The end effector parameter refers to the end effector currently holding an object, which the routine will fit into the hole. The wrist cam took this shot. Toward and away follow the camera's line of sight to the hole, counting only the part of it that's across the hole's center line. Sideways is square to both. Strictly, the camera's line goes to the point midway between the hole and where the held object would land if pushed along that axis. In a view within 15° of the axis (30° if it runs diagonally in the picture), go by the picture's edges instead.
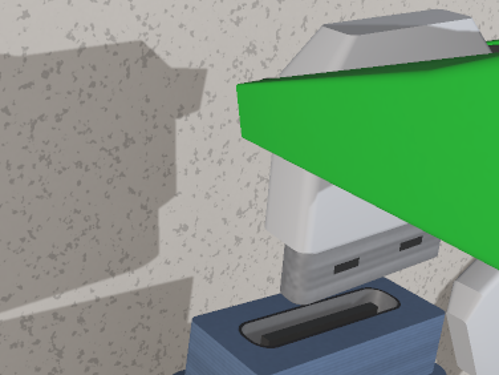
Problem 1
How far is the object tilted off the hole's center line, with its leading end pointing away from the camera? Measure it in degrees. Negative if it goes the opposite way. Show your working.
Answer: If it were straight, the object would be seen about 66° from end-on
It's seen about 59° from end-on
Its back end leans 66 - 59 = 7° closer to the camera, so its leading end points farther from the camera
=> 7

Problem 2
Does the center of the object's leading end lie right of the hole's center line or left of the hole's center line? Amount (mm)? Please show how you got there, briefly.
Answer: Leading end at (362, 271), hole at (323, 315)
Gap along the axis ≈ 7.4 mm
Pushed straight in, it lands at (353, 318)
Its miss has a component of 30.0 px right
Scale that way ≈ 7.26 px/mm
Offset = 30.0 / 7.26 = 4.1 mm
=> 4.1 mm right

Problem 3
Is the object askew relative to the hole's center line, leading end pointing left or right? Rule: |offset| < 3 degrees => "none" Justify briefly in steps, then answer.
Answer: Leading end at (362, 271)
30 mm back along its center line: (391, 73)
If it were straight, that would be at (399, 67)
The difference has a component of 7.3 px left
At about 8.01 px/mm, that's 7.3 / 8.01 = 0.9 mm
Its back end leans asin(0.9 / 30) = 2° that way, so its leading end points right
=> none

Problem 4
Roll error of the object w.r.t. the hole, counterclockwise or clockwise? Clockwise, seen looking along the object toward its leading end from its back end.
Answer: clockwise
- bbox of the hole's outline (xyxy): [244, 290, 396, 344]
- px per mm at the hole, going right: 7.2
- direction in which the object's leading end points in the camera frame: [-0.03, 0.95, 0.32]
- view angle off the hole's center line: 62 degrees
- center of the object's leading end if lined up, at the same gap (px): (331, 268)
